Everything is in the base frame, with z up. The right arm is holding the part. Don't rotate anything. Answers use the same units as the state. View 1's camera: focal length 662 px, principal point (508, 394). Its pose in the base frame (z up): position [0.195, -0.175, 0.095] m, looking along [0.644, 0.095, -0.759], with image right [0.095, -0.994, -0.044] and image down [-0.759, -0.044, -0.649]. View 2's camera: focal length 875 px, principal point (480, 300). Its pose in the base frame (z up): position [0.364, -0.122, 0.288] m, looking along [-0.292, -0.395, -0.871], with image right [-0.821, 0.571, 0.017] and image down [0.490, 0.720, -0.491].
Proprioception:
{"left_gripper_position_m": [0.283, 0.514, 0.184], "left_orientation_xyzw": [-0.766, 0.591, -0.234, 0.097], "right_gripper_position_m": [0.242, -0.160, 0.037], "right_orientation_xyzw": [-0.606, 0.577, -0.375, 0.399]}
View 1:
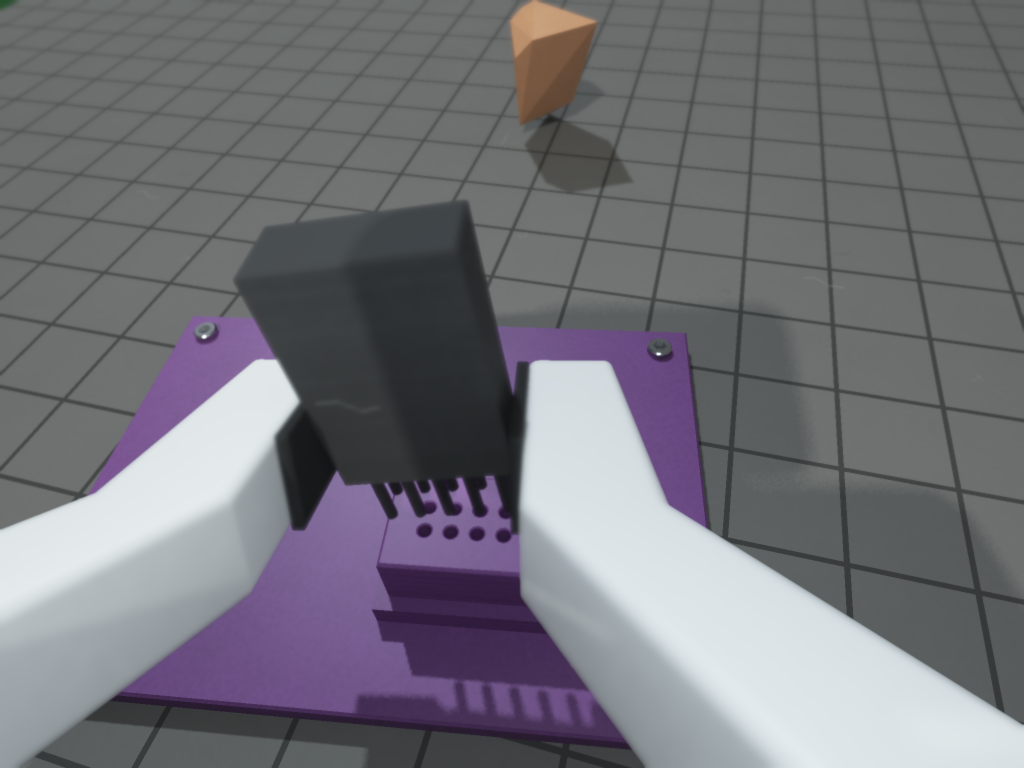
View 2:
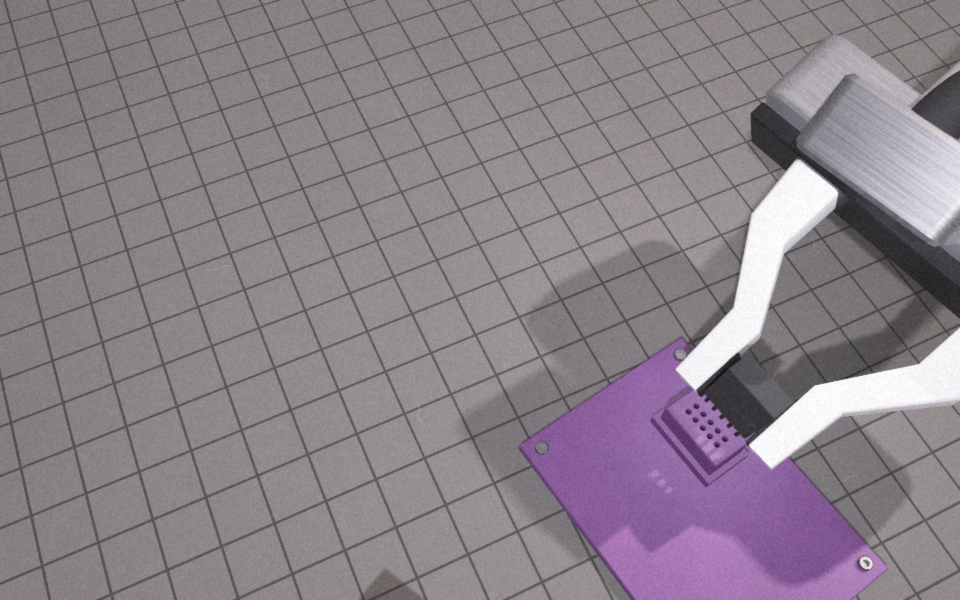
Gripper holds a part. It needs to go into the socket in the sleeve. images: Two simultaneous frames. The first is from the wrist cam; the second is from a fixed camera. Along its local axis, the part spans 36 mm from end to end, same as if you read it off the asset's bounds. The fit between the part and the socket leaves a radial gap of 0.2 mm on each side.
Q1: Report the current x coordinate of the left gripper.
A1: 0.283 m
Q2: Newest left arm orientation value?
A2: [-0.766, 0.591, -0.234, 0.097]
